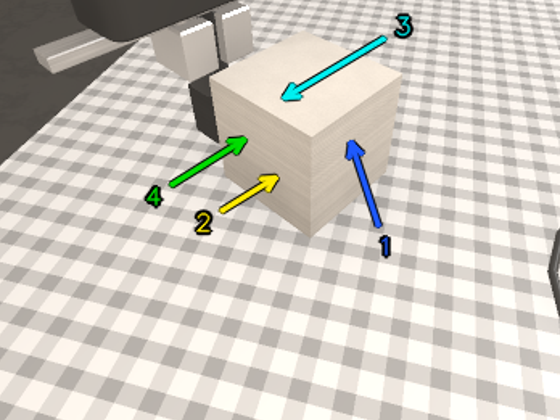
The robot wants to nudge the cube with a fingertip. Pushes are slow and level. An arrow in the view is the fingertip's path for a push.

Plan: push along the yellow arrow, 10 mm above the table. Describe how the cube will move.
It slides along with almost no turn.
